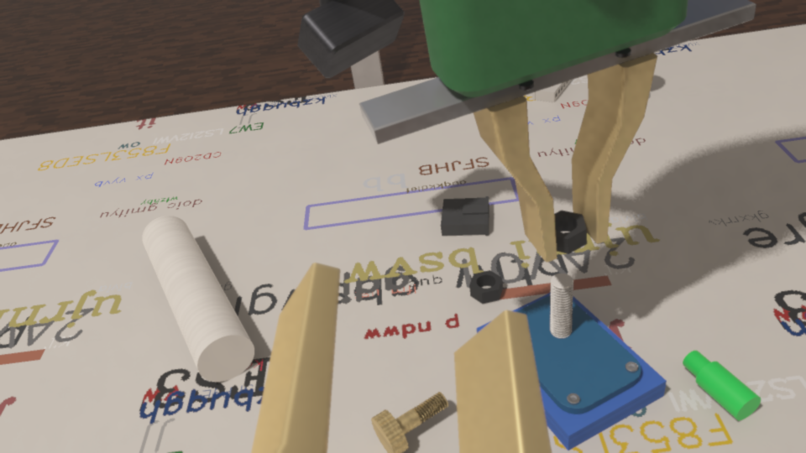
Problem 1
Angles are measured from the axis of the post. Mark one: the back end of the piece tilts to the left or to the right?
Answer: left
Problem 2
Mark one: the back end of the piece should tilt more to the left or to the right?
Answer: right
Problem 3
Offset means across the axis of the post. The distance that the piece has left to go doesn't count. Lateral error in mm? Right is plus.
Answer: 1.0 mm
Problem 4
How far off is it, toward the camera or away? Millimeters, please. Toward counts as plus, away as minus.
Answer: +3.6 mm
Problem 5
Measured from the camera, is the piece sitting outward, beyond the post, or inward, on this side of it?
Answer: Inward
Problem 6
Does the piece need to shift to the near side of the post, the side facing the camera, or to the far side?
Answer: far
